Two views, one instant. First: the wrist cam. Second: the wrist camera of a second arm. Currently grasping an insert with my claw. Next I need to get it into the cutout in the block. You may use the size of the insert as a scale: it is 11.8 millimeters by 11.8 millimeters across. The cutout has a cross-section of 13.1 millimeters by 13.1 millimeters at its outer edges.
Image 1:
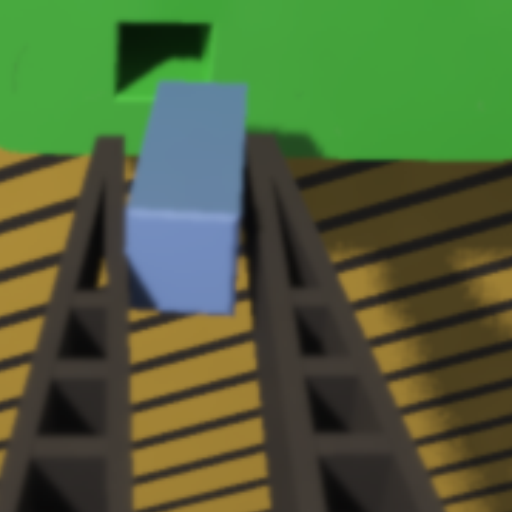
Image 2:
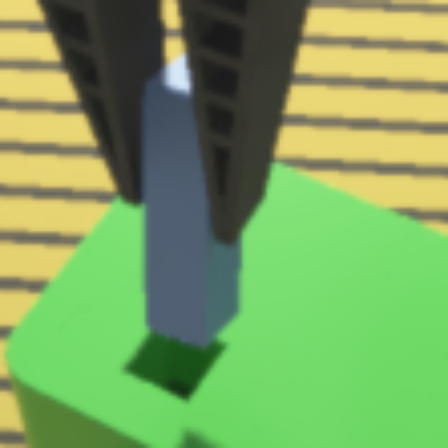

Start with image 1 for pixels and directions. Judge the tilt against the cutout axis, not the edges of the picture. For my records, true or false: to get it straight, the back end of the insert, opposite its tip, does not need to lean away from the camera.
False

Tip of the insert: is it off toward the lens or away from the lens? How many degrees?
Away from the lens, 20°

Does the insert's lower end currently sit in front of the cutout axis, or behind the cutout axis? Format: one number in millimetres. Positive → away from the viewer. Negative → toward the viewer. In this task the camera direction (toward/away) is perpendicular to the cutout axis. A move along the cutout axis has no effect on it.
1
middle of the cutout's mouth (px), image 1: [164, 62]
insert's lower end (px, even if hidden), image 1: [201, 122]
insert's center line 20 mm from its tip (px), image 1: [193, 175]
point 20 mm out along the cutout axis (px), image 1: [169, 152]
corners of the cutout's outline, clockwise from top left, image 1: [119, 24], [213, 25], [206, 99], [116, 98]
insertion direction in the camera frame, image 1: [-0.01, -0.65, 0.76]
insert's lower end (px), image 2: [192, 323]
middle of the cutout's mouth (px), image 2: [175, 358]
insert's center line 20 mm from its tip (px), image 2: [193, 220]
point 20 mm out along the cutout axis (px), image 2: [166, 290]
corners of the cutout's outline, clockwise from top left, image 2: [163, 316], [226, 346], [187, 401], [123, 370]
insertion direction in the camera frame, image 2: [0.00, 0.65, 0.76]
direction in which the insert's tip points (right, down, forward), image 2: [-0.05, 0.88, 0.48]
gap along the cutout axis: 14 mm
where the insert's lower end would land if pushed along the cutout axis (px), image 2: [197, 368]
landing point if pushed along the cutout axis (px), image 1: [196, 62]

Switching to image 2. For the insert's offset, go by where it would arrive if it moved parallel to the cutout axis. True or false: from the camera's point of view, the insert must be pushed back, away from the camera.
True

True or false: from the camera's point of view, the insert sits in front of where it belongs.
True
